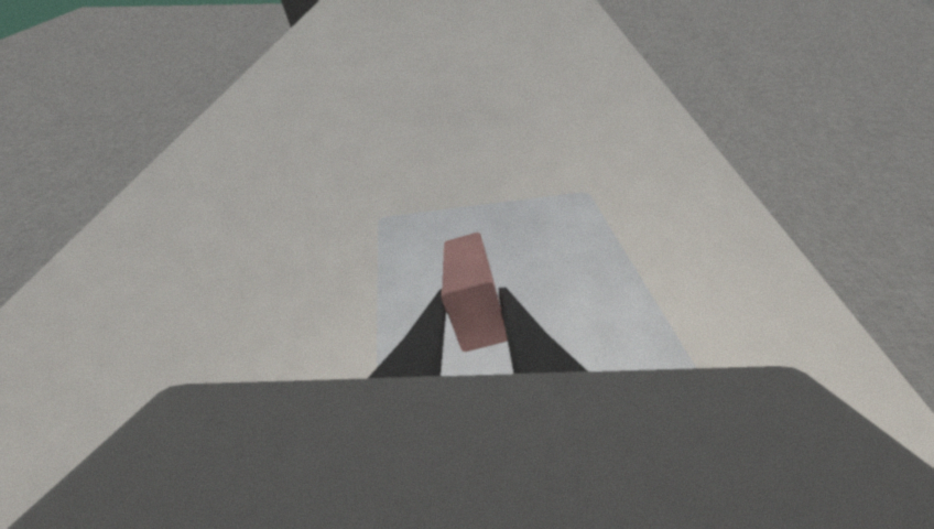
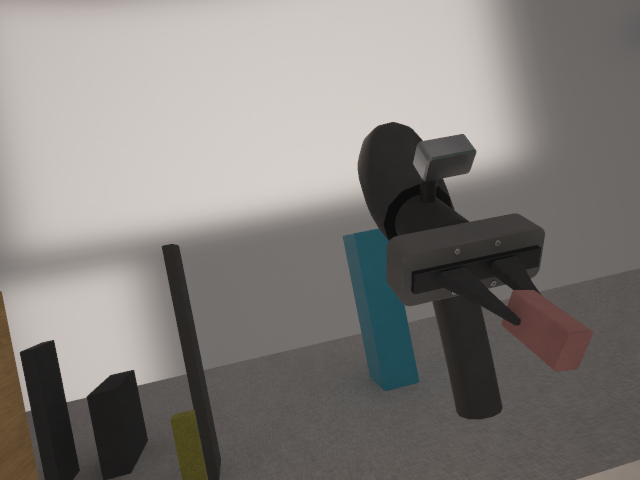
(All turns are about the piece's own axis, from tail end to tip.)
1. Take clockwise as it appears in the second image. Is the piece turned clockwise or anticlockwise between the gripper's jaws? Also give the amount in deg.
14° clockwise
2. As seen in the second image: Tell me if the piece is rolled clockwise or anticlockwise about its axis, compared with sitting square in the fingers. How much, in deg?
14° clockwise
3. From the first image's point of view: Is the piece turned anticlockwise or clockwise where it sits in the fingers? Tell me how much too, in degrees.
14° anticlockwise
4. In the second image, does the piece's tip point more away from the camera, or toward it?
toward
